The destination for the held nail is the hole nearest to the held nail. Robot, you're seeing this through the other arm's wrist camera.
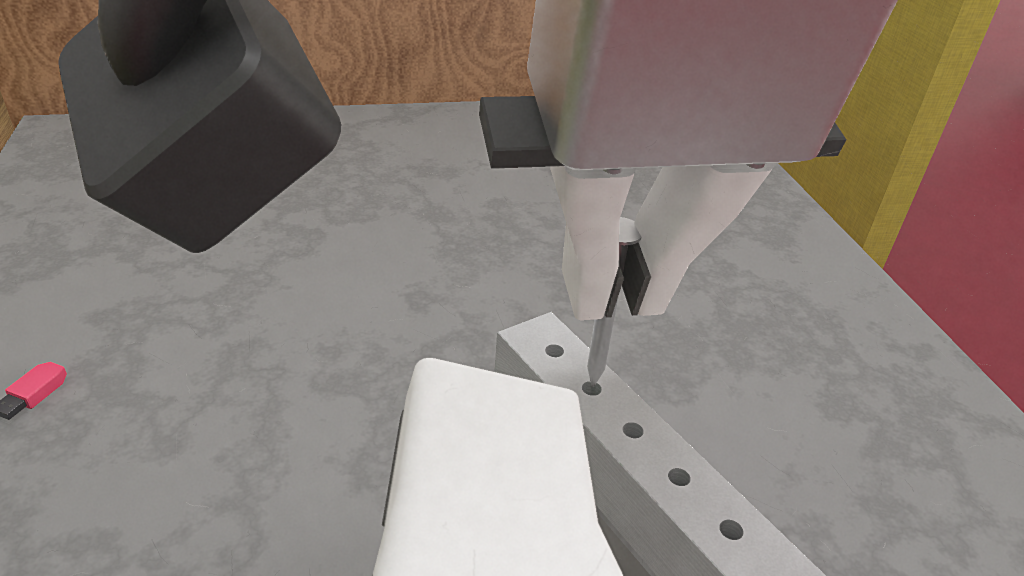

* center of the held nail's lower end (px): (592, 386)
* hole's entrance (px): (591, 388)
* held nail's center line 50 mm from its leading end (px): (614, 265)
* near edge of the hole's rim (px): (590, 395)
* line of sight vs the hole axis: 46.0°
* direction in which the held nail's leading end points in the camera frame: [-0.06, 0.79, 0.61]
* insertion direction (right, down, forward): [-0.06, 0.79, 0.61]
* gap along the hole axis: 1.2 mm
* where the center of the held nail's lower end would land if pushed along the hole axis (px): (592, 389)
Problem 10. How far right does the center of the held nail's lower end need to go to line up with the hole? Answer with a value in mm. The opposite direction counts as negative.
-0.2
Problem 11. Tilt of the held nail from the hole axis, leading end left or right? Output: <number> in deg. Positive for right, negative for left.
0.0
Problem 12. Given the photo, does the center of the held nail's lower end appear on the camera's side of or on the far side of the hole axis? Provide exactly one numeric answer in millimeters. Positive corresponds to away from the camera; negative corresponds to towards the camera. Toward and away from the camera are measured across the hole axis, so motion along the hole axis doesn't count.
-0.3
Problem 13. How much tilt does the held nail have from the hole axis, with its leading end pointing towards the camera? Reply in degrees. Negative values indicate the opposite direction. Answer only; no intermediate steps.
0.0
